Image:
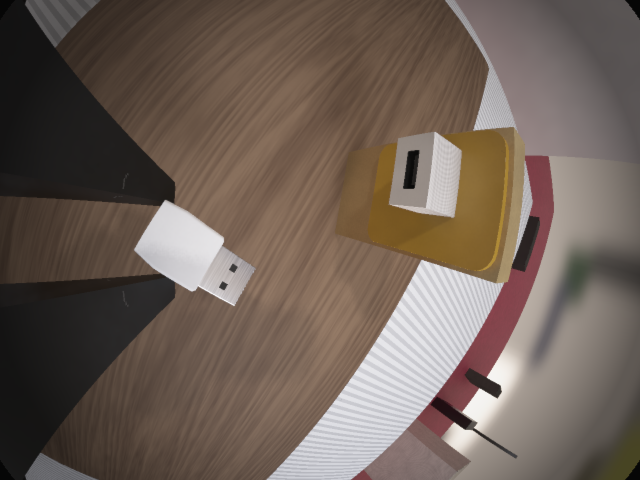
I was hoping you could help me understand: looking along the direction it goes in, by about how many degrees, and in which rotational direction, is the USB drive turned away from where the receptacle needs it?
10° counterclockwise

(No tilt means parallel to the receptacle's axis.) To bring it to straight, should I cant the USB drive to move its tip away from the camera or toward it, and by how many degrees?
Tip toward the camera, 8°

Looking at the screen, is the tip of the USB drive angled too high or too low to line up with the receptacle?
Too low

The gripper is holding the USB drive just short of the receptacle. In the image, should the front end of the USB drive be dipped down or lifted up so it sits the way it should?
up

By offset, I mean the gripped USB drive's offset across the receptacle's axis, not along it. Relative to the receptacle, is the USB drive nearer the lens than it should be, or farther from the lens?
Farther

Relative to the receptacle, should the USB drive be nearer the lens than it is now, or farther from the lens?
Nearer

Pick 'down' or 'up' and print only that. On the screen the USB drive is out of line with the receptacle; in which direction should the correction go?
up

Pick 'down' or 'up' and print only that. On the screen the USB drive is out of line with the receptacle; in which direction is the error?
down

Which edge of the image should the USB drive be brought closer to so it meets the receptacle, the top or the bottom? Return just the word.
top
